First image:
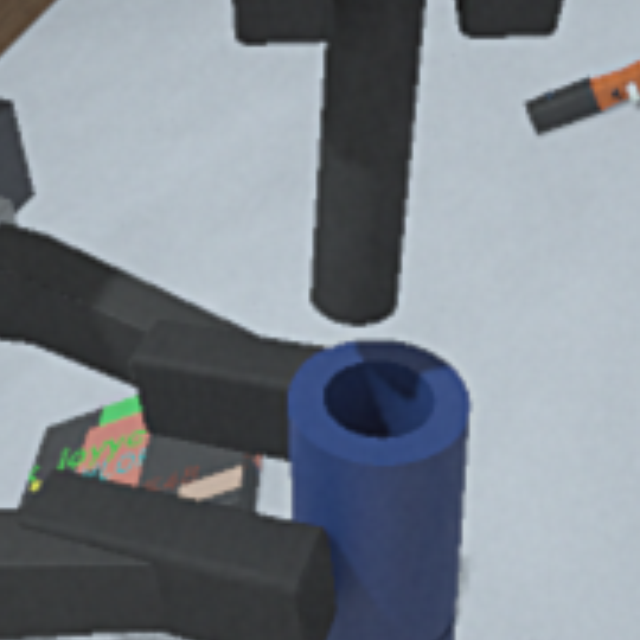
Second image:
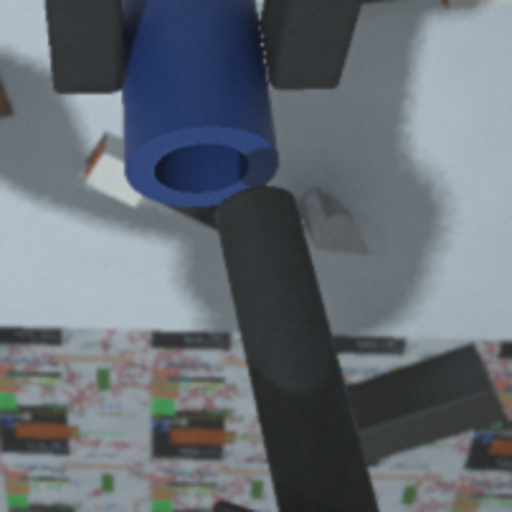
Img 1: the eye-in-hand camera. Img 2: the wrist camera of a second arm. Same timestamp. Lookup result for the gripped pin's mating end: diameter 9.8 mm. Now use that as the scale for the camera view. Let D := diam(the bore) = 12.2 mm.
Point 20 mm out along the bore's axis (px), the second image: (214, 318)
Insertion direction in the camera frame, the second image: [-0.02, -0.84, 0.53]
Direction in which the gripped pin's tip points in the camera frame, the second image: [-0.13, -0.85, 0.51]
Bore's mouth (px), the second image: (201, 169)
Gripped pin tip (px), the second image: (253, 203)
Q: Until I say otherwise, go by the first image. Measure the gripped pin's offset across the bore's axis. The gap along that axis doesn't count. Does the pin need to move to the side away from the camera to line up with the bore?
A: No
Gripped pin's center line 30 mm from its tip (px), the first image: (372, 52)
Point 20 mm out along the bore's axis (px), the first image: (381, 248)
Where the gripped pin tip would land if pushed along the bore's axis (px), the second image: (247, 149)
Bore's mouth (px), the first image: (378, 397)
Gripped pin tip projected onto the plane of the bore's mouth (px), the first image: (353, 357)
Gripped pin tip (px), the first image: (353, 304)
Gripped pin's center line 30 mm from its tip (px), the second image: (317, 465)
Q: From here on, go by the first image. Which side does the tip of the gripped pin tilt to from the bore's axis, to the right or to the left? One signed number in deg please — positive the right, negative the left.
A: -3.4
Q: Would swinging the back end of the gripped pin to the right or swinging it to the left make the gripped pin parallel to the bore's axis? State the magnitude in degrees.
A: Left, 3.4 deg
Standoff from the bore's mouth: 8 mm
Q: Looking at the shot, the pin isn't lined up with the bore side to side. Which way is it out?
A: Left
